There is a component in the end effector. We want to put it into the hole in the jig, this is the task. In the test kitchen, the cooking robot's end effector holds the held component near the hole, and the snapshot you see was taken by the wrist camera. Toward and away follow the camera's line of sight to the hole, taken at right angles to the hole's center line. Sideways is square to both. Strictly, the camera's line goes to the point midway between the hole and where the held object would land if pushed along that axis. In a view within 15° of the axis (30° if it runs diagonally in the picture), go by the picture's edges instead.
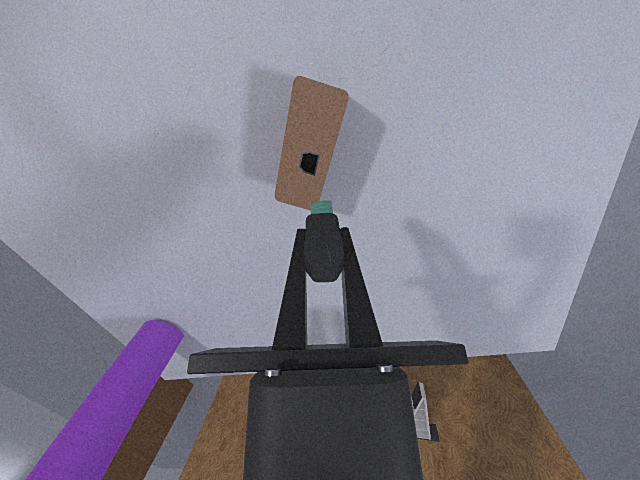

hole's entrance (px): [308, 162]
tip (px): [321, 211]
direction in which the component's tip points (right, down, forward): [-0.03, -0.62, 0.79]
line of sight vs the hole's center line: 15°
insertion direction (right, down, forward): [0.09, -0.52, 0.85]
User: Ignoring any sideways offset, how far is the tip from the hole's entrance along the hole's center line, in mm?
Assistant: Hard to tell from nearly end-on: about 50 to 69 mm. A side view would help.
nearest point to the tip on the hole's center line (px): [293, 189]
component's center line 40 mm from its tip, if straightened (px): [312, 255]
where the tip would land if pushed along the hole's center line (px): [327, 179]
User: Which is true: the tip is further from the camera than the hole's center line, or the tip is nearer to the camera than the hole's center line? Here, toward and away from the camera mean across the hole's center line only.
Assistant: further
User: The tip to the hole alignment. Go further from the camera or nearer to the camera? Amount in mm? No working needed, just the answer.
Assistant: nearer, 6.4 mm
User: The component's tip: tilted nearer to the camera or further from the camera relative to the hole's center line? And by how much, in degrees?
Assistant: nearer, 4°
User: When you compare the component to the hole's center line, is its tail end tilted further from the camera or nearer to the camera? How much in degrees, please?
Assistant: further, 4°
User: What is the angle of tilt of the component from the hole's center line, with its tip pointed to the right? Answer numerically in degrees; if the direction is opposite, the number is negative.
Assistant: -9
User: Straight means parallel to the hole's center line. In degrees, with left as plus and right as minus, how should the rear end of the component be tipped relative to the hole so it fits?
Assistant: +9°
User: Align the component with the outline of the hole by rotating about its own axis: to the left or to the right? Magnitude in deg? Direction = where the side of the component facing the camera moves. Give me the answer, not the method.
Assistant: right, 16°
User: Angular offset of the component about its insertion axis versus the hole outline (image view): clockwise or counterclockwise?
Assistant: counterclockwise
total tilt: 9°
